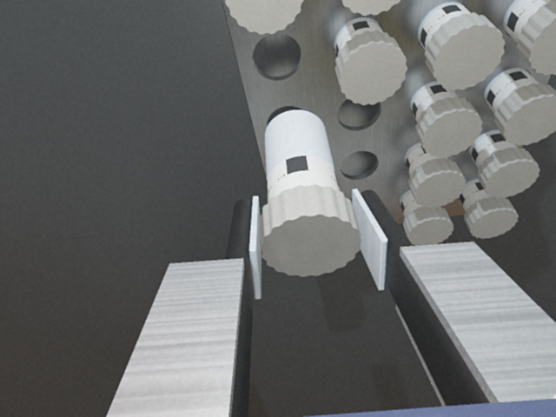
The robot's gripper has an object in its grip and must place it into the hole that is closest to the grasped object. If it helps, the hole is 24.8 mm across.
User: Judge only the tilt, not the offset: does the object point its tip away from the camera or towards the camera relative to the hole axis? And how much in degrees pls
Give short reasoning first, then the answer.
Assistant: Tip at (295, 135)
50 mm back along its center line: (308, 233)
If it were straight, that would be at (308, 235)
The difference has a component of 1.8 px towards the camera
At about 2.03 px/mm, that's 1.8 / 2.03 = 0.9 mm
Its tail end leans asin(0.9 / 50) = 1° that way, so its tip points away from the camera
Answer: away, 1 degree
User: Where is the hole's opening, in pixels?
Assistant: (277, 57)
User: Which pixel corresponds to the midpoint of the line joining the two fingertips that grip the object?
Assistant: (305, 213)
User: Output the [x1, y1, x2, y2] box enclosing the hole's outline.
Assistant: [252, 33, 301, 80]
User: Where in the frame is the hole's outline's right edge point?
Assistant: (301, 54)
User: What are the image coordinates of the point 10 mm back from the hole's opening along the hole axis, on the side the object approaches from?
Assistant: (278, 67)
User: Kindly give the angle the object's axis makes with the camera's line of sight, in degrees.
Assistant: 37 degrees
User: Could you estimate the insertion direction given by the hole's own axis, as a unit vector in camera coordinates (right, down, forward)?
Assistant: [-0.05, -0.74, 0.67]
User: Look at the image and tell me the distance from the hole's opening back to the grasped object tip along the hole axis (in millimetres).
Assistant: 63.4 mm
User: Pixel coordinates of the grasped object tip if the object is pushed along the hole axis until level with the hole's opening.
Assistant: (284, 57)
